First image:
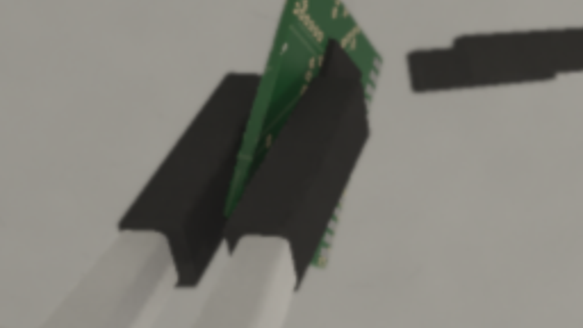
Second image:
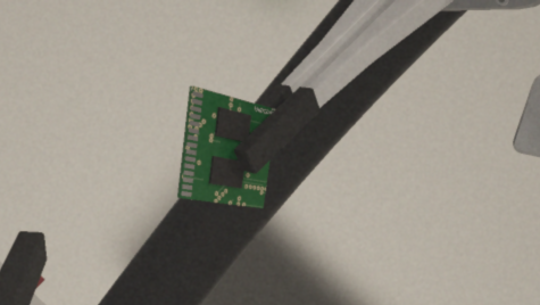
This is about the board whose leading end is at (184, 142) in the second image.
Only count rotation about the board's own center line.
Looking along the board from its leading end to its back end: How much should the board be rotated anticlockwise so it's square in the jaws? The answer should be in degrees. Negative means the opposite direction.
-9
